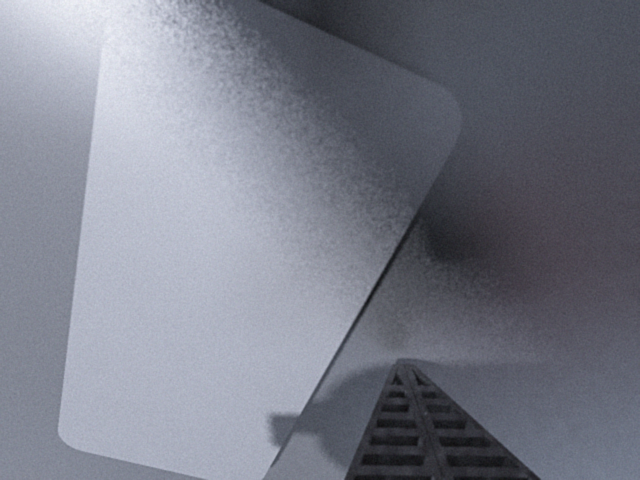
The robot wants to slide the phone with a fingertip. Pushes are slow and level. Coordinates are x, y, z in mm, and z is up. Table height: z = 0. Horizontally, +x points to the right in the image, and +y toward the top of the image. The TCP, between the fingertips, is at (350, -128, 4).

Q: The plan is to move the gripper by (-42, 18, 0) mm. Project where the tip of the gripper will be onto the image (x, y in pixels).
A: (253, 319)

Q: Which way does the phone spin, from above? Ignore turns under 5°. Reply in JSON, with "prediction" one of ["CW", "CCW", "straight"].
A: {"prediction": "straight"}
